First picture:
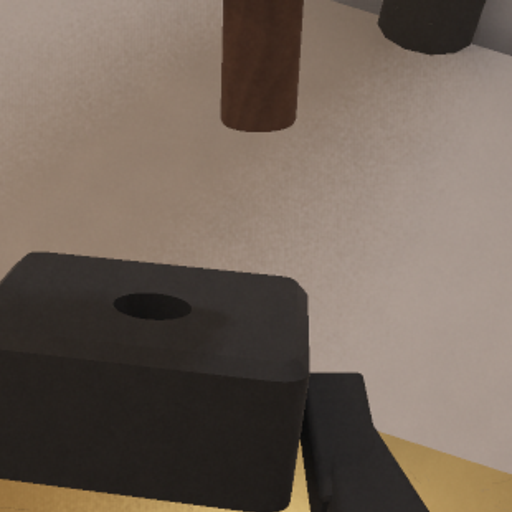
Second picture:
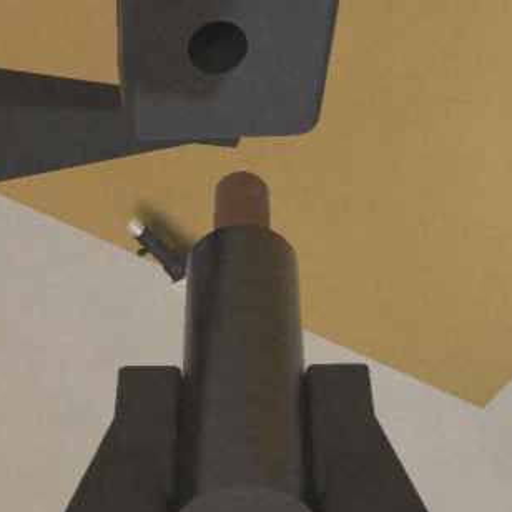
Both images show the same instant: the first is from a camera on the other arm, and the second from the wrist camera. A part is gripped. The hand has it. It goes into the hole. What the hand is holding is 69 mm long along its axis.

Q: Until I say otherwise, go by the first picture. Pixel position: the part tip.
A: (258, 121)

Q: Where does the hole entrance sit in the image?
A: (152, 306)

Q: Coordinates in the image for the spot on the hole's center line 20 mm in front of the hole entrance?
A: (163, 159)

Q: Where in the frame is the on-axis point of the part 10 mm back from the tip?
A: (261, 39)

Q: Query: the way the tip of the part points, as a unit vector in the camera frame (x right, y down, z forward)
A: [0.04, 0.84, 0.53]

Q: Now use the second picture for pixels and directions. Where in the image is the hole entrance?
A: (217, 48)

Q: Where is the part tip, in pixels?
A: (241, 192)

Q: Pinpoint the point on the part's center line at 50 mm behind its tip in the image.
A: (244, 413)

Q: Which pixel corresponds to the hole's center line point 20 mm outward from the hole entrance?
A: (233, 118)

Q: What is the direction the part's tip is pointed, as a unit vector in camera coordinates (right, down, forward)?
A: [0.00, -0.75, 0.66]

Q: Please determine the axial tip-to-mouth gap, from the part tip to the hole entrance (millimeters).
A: 25.5 mm

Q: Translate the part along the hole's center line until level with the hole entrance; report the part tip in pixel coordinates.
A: (222, 101)

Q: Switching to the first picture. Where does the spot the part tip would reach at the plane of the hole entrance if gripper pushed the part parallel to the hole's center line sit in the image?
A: (236, 311)

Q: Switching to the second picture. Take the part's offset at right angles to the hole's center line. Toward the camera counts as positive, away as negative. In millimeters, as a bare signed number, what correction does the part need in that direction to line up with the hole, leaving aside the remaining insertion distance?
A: 11.4

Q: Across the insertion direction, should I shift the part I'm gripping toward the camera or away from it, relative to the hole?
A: I should shift it toward the camera.

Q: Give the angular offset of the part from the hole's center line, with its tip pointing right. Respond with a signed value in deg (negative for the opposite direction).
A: 7

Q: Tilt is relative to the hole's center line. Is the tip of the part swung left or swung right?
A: It's swung right.

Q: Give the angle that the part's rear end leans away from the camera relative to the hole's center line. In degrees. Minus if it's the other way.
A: -6

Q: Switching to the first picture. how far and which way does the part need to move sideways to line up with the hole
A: 11.5 mm left
